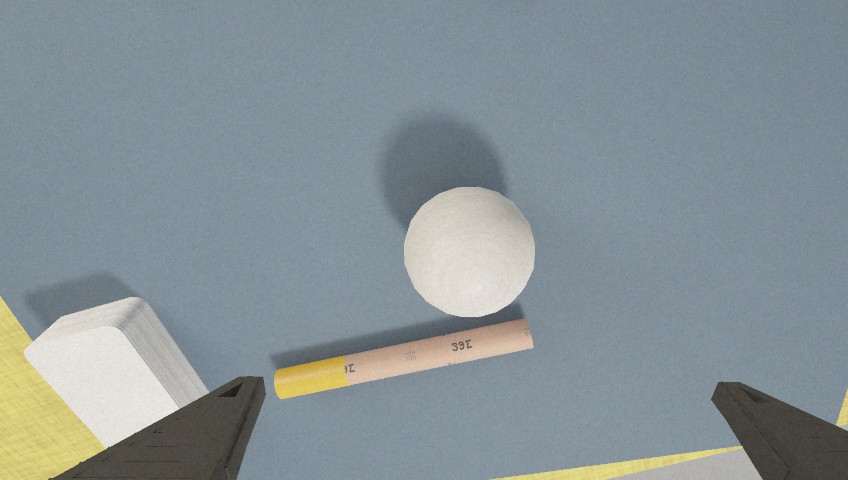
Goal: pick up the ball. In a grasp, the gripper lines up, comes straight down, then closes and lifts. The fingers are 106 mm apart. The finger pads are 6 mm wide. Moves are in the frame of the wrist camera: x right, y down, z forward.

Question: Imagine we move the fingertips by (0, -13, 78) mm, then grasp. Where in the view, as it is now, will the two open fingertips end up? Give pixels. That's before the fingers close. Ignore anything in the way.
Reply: (331, 292) and (595, 297)

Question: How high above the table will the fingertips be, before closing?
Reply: 50 mm

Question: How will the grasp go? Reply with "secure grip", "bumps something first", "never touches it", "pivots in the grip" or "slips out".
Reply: slips out

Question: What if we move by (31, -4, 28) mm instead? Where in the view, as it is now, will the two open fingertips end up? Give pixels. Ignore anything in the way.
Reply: (403, 340) and (759, 345)

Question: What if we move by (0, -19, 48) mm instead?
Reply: (313, 284) and (626, 290)
